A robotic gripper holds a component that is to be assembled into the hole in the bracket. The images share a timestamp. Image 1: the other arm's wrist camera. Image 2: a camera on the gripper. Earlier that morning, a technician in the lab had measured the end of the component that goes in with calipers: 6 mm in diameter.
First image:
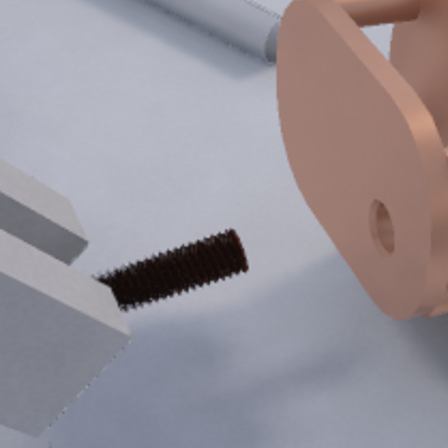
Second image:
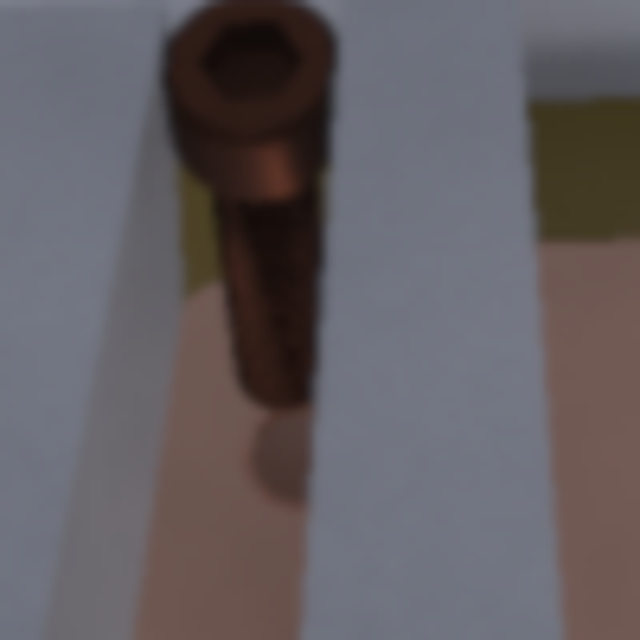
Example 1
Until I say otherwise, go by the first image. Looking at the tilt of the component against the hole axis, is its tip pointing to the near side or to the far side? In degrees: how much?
near side, 5.7°
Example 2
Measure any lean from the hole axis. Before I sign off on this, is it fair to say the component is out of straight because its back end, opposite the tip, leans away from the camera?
Yes
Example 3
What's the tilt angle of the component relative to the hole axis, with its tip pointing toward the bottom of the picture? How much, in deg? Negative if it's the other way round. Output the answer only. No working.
-6.4
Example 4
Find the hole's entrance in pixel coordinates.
x=381, y=229
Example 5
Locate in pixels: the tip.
x=240, y=250
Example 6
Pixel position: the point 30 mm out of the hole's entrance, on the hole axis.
x=161, y=276
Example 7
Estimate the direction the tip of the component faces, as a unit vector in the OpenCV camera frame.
[0.90, -0.36, 0.24]
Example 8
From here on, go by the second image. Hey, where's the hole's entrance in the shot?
x=302, y=447
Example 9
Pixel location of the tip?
x=285, y=367
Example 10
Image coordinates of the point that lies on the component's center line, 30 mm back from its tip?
x=254, y=90
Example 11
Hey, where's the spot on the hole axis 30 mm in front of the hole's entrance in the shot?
x=273, y=280
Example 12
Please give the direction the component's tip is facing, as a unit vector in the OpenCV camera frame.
[0.00, 0.66, 0.75]
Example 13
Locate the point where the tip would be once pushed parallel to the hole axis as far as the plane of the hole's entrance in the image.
x=304, y=471
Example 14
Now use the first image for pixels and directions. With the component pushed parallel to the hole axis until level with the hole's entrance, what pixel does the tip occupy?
x=382, y=220
